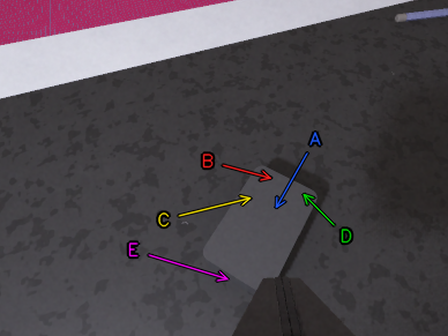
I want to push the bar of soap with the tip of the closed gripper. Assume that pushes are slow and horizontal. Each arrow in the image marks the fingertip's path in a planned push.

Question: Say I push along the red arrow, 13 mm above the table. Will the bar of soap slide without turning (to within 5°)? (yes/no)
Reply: no
